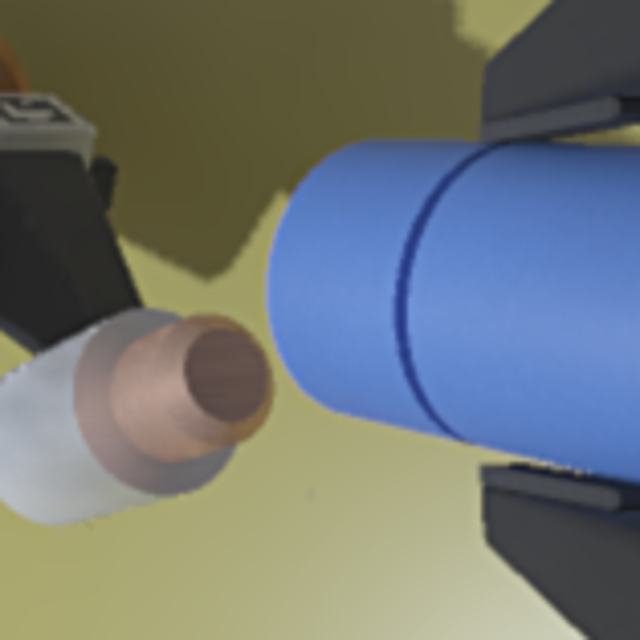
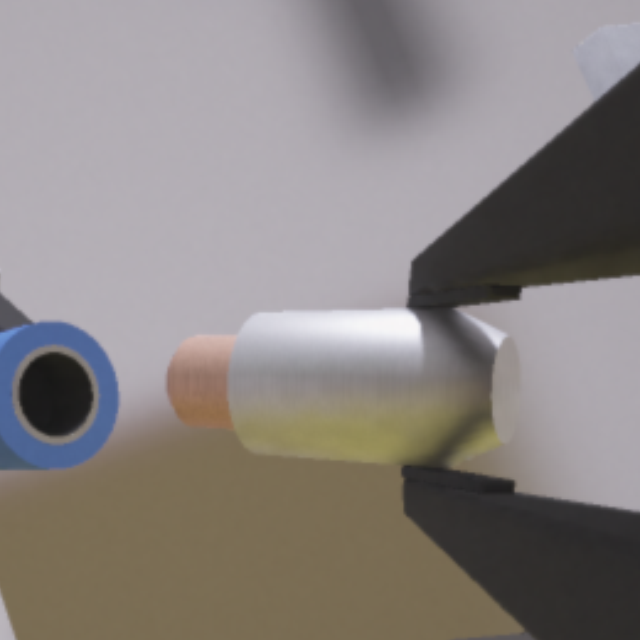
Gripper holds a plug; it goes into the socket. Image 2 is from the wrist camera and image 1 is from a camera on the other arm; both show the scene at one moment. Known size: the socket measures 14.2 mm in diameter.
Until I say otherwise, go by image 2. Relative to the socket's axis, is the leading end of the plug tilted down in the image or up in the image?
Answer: up

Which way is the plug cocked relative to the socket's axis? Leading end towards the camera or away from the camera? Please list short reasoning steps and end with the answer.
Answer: If it were straight, the plug would be seen about 37° from end-on
It's seen about 57° from end-on
Its rear end leans 57 - 37 = 20° away from the camera, so its leading end points towards the camera
Final answer: towards

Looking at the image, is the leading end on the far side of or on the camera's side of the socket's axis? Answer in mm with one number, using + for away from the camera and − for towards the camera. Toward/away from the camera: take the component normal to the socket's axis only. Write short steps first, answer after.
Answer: Image 2: leading end at (183, 381), socket at (56, 394)
Image 1: leading end at (226, 375), socket at (376, 279)
Let g be the gap along the axis, d the offset away from image 2's camera, and s the offset downward in image 2
s ≈ 1.0 mm
In image 2 it looks 19.7 mm out along the axis: 0.49 g + 0.87 d - 0.01 s = 19.7
In image 1 it looks 13.2 mm out along the axis: 0.69 g + 0.01 d - 0.72 s = 13.2
Solving: g = 20.0 mm, d = 11.4 mm
Final answer: 11.4
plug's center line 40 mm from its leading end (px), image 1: (58, 440)
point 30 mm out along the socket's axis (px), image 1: (174, 253)
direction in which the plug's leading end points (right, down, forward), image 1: [0.38, -0.24, -0.89]
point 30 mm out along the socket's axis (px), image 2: (160, 378)
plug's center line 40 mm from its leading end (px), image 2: (441, 388)
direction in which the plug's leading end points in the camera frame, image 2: [-0.80, -0.03, 0.60]
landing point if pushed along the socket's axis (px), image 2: (114, 391)
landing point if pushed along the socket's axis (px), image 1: (365, 406)
